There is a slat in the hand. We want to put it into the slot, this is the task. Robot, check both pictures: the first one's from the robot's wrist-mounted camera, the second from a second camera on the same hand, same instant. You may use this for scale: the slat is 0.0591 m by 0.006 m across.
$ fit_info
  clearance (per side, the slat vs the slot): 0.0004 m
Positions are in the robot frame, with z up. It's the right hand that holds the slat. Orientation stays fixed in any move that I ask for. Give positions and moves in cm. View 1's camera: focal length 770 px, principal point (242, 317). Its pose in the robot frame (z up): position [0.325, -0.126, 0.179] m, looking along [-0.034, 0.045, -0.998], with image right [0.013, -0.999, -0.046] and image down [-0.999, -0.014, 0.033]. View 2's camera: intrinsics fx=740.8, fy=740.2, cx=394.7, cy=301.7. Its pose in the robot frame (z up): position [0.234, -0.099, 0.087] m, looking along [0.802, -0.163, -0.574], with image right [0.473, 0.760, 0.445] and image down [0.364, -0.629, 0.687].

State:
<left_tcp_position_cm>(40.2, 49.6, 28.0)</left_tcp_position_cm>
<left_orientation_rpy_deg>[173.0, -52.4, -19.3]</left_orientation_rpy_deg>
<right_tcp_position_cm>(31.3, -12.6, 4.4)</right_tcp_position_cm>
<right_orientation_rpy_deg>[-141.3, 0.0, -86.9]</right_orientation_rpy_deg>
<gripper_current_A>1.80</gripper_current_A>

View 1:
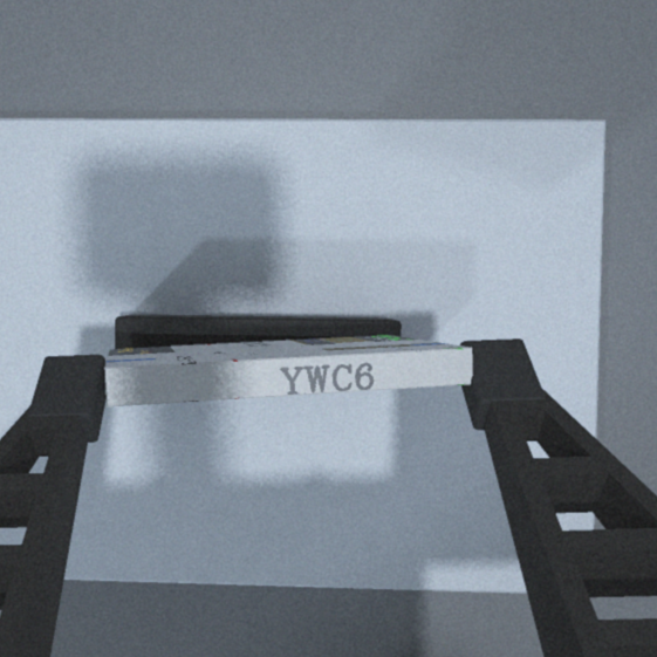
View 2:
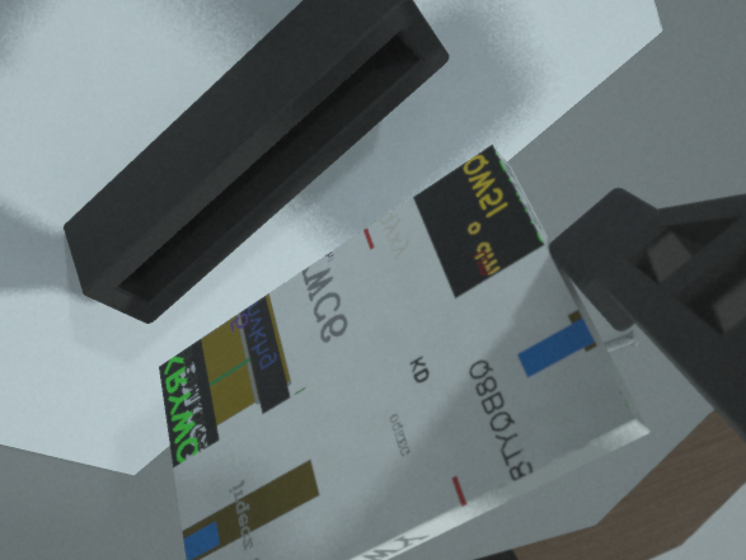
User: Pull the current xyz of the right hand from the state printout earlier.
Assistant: (31.3, -12.6, 4.4)

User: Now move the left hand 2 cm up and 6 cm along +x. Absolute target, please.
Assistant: (46.2, 49.6, 30.0)
